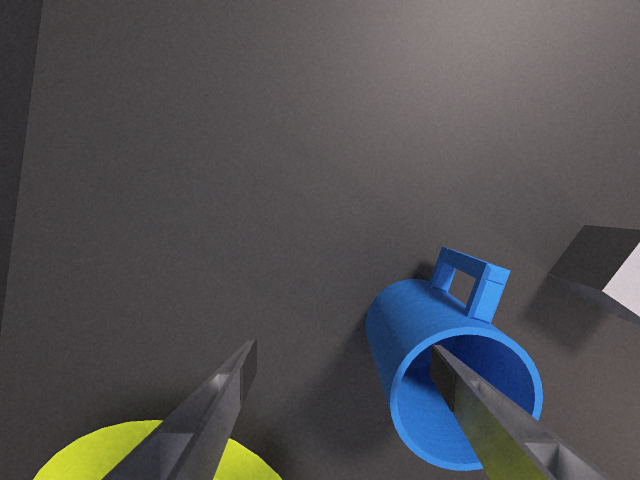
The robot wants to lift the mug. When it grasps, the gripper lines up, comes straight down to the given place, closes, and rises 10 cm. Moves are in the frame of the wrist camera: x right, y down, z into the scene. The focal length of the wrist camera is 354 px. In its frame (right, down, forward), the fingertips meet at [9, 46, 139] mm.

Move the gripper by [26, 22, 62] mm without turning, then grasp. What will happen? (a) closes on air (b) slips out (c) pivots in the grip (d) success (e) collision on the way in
d

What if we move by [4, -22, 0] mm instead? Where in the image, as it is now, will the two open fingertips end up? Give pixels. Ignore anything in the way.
[268, 299] and [441, 303]

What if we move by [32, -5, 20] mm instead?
[336, 330] and [488, 333]

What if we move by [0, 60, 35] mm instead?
[269, 454] and [408, 458]

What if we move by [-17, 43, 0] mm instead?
[212, 466] and [385, 471]

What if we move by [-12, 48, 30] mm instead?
[243, 435] and [386, 439]

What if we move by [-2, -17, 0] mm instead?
[250, 313] and [424, 317]

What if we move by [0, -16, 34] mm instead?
[268, 300] and [408, 303]

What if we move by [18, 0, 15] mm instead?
[305, 343] and [462, 347]
